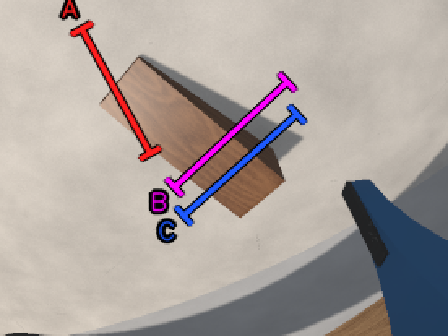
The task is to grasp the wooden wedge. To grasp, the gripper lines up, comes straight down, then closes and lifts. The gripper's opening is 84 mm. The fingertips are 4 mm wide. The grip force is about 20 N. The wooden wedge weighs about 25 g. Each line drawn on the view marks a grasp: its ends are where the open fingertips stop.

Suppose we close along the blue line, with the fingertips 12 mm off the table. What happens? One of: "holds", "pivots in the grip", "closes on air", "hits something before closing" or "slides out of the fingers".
holds
